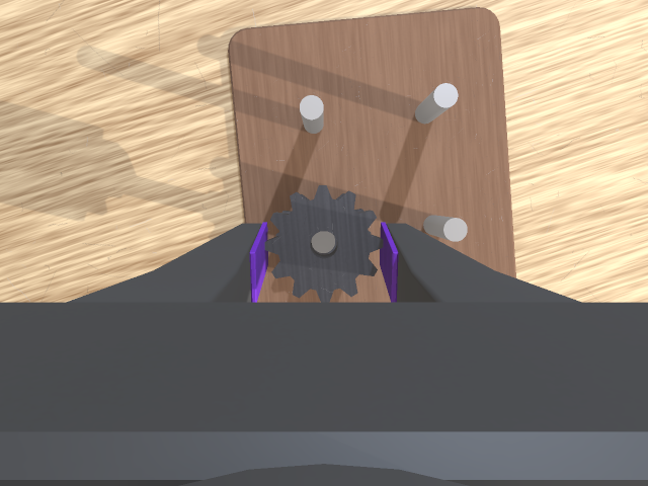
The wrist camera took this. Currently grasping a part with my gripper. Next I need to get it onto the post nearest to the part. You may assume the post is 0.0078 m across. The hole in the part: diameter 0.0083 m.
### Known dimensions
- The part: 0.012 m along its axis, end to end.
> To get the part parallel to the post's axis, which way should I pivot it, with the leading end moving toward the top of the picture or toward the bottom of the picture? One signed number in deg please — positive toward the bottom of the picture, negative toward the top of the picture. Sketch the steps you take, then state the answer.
Leading end at (324, 242)
10 mm back along its center line: (324, 244)
If it were straight, that would be at (324, 244)
The difference has a component of 0.0 px toward the bottom of the picture
At about 3.29 px/mm, that's 0.0 / 3.29 = 0.0 mm
Its tail end leans asin(0.0 / 10) = 0° that way
Answer: 0
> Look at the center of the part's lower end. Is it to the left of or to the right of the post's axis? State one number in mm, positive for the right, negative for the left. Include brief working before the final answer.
Leading end at (324, 242), post at (323, 241)
Gap along the axis ≈ 3.9 mm
Pushed straight on, it lands at (324, 241)
Its miss has a component of 0.6 px to the right
Scale that way ≈ 3.06 px/mm
Offset = 0.6 / 3.06 = 0.2 mm
Answer: 0.2
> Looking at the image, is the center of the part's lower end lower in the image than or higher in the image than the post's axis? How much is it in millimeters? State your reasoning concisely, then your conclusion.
Leading end at (324, 242), post at (323, 241)
Gap along the axis ≈ 3.9 mm
Pushed straight on, it lands at (324, 241)
Its miss has a component of 0.2 px toward the top of the picture
Scale that way ≈ 3.05 px/mm
Offset = 0.2 / 3.05 = 0.1 mm
Answer: Higher, 0.1 mm
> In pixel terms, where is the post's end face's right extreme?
(335, 241)
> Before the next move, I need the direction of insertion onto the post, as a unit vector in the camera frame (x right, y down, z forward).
[0.00, -0.07, 1.00]
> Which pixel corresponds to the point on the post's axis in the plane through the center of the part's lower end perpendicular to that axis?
(323, 242)
